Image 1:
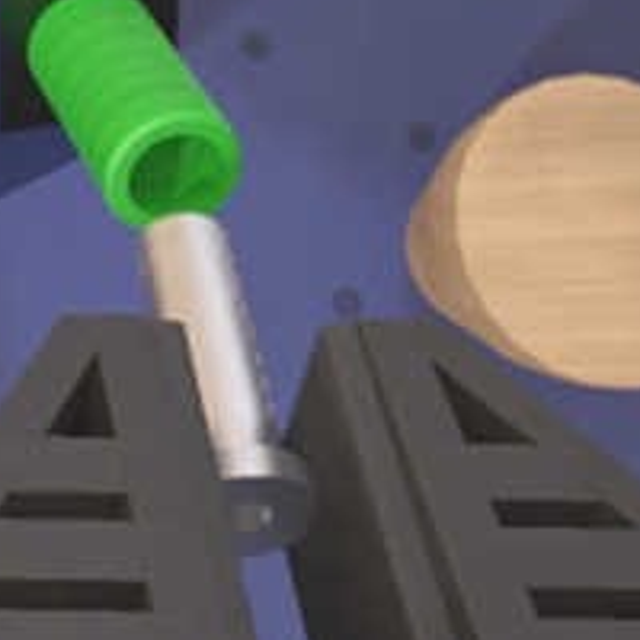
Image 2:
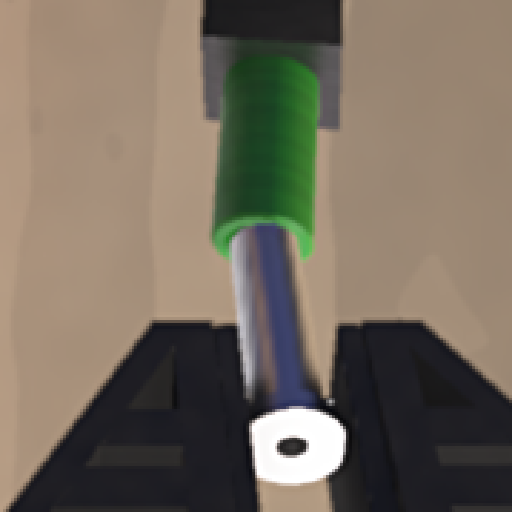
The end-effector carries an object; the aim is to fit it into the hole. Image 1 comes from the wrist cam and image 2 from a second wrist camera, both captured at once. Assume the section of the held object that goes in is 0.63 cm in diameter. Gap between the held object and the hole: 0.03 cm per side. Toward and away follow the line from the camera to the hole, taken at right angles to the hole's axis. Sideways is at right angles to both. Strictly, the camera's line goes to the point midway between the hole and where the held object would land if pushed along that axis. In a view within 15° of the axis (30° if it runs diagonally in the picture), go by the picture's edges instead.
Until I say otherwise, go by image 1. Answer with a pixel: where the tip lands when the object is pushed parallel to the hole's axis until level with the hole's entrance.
(167, 224)

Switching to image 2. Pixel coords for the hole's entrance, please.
(261, 245)

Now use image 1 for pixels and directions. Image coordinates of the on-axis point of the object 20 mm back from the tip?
(242, 506)

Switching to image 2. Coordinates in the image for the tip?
(264, 248)

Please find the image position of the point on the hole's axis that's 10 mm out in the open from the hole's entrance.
(254, 346)

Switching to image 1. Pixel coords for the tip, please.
(180, 246)

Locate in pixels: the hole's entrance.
(176, 176)

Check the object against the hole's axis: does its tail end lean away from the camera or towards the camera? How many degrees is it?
Away, 6.5°

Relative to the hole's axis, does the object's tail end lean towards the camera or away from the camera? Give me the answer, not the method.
Away

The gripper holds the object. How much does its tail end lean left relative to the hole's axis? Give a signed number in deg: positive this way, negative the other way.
14.3

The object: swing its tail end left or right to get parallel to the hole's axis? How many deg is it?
Right, 14.3°

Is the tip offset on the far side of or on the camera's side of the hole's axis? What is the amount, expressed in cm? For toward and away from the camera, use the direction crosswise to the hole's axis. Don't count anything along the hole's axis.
Far side, 0.32 cm

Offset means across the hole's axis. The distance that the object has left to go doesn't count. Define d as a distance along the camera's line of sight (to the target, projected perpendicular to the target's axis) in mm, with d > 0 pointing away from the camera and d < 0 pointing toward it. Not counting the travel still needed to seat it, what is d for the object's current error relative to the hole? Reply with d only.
3.2

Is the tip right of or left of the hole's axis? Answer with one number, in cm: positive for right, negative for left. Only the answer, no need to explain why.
-0.22

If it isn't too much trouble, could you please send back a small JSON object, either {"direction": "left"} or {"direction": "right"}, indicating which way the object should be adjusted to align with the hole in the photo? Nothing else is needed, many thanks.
{"direction": "right"}

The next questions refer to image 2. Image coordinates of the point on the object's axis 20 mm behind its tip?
(291, 438)

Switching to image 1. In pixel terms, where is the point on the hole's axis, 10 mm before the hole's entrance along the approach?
(233, 264)

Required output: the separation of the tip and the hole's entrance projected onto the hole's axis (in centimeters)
0.26 cm

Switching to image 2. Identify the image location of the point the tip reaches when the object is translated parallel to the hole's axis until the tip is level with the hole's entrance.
(265, 223)

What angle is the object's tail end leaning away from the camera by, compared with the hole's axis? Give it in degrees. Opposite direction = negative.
-12.9

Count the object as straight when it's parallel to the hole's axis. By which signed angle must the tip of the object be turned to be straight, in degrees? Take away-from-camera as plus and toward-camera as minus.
-12.9°
